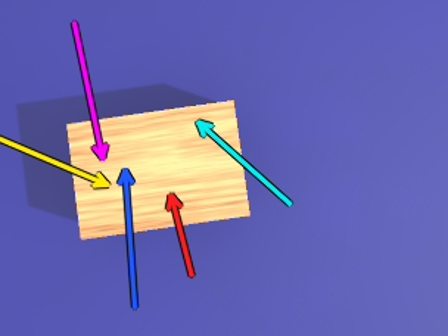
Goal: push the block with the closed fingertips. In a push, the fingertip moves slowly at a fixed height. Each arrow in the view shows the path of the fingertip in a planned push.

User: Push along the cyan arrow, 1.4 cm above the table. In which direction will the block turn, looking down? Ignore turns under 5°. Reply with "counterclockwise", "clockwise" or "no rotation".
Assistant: counterclockwise
